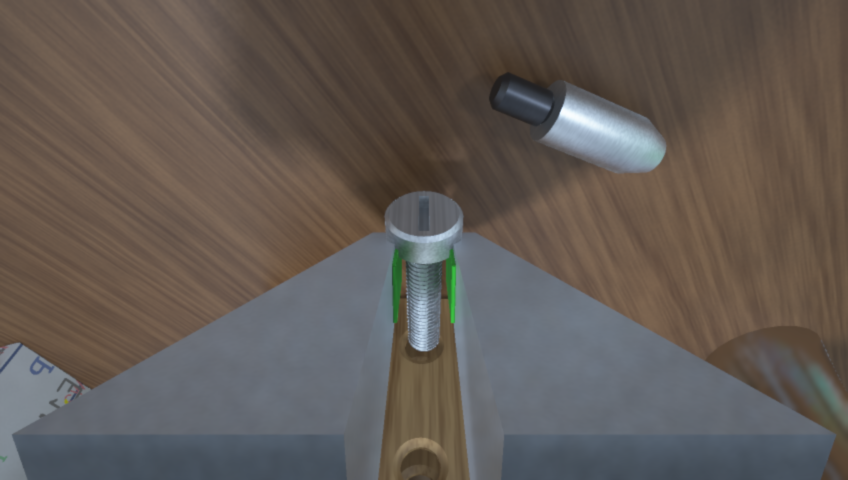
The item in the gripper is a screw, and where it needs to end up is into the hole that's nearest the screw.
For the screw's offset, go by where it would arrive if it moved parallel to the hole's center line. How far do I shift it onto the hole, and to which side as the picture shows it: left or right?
1 mm to the left
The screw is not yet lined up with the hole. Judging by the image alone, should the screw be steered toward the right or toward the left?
Toward the left
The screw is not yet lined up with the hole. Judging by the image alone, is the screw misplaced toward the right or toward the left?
Toward the right
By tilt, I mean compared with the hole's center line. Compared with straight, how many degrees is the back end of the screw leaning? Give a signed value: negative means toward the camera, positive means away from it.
-2°
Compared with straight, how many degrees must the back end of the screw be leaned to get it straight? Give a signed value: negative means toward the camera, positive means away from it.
+2°
